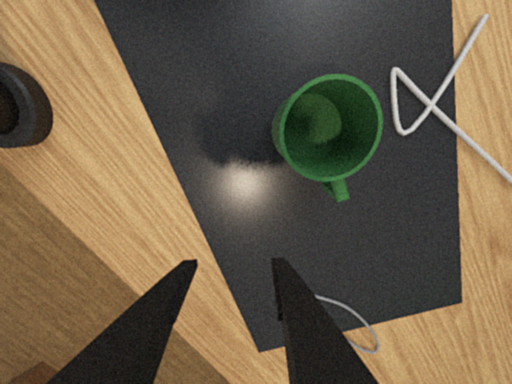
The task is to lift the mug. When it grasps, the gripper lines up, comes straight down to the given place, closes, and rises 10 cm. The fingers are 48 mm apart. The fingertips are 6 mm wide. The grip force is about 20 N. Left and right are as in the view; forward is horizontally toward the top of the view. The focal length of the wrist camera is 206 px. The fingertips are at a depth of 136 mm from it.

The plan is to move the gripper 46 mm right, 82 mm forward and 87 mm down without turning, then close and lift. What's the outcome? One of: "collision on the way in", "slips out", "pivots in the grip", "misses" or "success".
success

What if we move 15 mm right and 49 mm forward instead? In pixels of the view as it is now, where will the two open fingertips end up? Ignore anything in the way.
[216, 191] and [298, 189]

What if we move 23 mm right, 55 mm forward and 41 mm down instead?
[235, 168] and [298, 166]

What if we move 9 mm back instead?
[199, 273] and [270, 271]

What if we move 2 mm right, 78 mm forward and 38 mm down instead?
[205, 136] and [272, 134]
